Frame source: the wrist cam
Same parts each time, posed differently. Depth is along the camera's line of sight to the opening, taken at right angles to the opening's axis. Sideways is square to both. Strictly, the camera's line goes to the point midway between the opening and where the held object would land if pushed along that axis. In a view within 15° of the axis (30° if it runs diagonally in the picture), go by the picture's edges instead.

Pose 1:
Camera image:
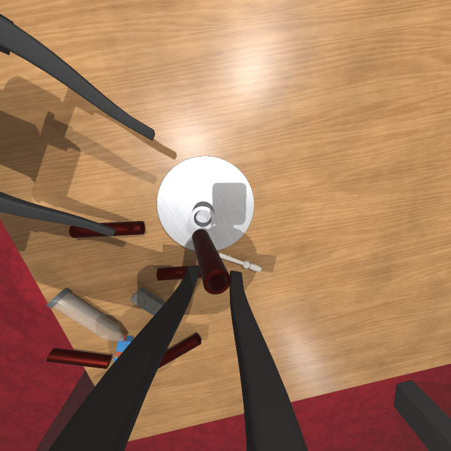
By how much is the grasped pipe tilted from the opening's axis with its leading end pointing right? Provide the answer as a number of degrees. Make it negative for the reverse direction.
-9
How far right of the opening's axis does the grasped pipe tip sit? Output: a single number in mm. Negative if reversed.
-0.1
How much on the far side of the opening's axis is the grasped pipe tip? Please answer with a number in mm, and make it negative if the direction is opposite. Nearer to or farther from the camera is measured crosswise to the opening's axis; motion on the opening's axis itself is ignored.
14.3
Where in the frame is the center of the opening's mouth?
(202, 218)
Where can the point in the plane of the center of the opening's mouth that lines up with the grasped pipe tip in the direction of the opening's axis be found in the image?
(201, 232)

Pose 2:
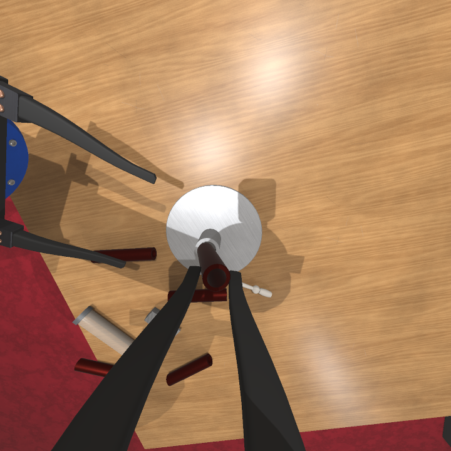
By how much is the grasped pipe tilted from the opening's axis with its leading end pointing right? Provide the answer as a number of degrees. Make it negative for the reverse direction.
-8
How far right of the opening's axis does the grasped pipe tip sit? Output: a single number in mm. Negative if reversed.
-1.3
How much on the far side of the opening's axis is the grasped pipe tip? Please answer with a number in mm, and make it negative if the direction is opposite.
-1.8
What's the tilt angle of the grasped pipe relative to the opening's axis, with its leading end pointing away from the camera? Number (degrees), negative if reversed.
15
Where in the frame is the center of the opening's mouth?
(207, 249)
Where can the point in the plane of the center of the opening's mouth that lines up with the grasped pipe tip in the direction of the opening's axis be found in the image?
(206, 247)

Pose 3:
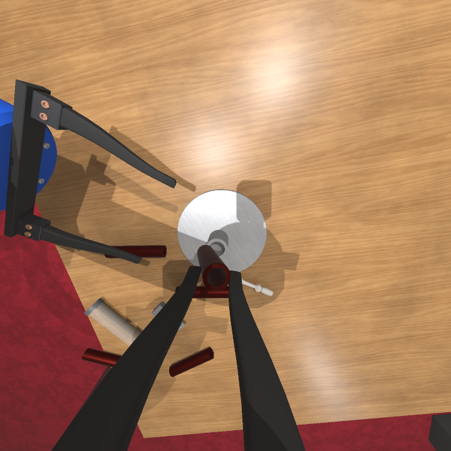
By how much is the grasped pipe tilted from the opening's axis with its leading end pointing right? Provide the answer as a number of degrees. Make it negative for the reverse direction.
-9
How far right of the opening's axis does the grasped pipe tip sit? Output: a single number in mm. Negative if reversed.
-10.2
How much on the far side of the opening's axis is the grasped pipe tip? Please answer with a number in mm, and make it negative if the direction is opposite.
-3.6
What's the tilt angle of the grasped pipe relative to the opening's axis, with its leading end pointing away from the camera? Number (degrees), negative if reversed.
16
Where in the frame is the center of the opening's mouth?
(216, 249)
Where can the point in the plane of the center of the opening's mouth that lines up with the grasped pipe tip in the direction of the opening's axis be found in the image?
(208, 243)

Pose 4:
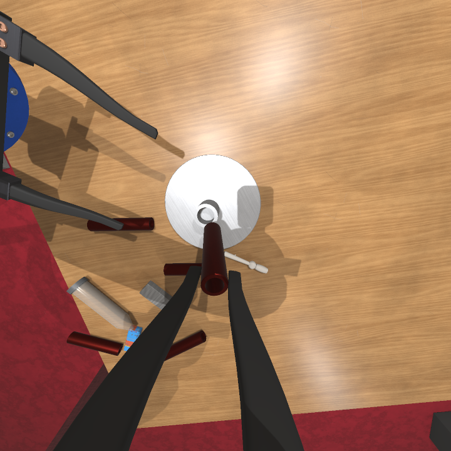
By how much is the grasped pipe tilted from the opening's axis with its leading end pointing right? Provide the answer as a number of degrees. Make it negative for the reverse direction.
-9
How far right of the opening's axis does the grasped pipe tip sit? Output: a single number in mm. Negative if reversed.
11.2
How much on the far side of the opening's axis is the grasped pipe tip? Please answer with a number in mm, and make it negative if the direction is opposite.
5.7
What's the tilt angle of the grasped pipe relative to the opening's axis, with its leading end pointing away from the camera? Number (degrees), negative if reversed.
-4
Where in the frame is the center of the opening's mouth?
(205, 215)
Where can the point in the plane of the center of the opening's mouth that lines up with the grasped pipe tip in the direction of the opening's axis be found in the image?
(213, 225)

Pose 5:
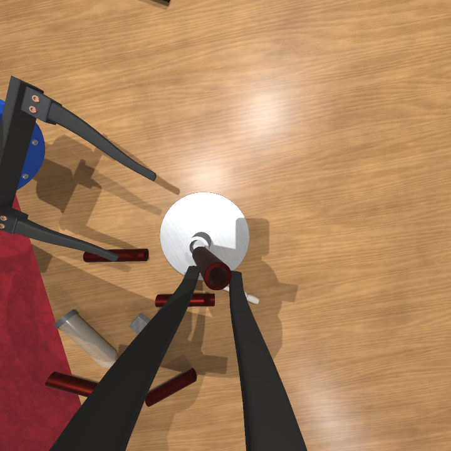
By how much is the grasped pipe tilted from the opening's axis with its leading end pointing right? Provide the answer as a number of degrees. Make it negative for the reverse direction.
-10
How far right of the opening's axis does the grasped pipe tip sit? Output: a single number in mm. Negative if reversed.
6.2
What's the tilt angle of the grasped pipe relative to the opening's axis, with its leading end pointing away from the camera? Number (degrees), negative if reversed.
13
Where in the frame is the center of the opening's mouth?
(197, 247)
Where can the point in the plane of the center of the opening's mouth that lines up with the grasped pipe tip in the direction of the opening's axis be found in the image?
(203, 248)

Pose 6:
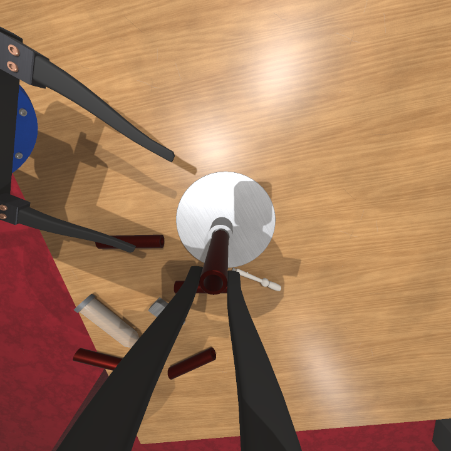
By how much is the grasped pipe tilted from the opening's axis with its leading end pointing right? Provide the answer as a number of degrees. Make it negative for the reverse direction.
0
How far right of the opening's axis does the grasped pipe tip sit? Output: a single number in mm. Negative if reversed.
0.0
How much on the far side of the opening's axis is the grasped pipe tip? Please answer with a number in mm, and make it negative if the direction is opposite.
0.0
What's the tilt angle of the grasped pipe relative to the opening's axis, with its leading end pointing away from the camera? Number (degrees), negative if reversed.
0
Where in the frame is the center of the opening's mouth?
(220, 236)
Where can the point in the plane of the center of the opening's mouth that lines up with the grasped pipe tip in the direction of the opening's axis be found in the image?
(220, 236)

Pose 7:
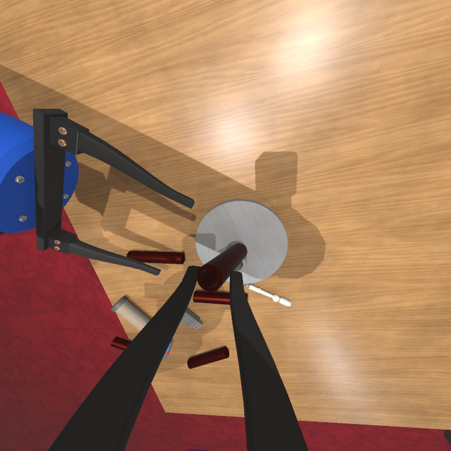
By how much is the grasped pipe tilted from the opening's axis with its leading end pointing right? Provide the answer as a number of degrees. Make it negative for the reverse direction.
12
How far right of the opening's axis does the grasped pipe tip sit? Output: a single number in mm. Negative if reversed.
2.6
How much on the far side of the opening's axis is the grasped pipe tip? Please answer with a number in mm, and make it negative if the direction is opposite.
-23.0
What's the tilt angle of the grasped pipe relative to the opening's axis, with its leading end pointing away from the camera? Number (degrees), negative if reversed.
15
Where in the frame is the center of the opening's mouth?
(234, 264)
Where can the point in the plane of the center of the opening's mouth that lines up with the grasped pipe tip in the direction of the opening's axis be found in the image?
(239, 245)
